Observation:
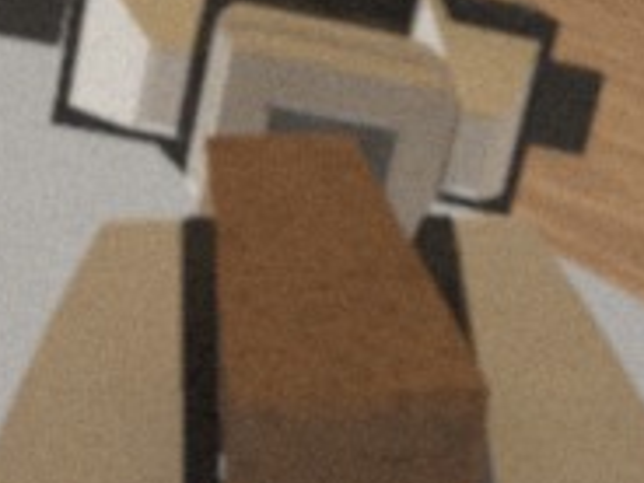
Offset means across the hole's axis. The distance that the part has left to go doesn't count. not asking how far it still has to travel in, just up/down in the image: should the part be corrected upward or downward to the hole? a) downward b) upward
a

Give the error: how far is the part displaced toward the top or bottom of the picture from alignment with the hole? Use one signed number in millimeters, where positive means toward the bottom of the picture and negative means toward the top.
-2 mm

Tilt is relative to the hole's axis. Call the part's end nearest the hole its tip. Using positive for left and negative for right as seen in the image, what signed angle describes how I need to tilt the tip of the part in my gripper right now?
-3°

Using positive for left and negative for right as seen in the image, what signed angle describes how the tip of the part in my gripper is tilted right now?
3°

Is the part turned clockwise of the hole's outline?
No.

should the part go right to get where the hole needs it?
yes
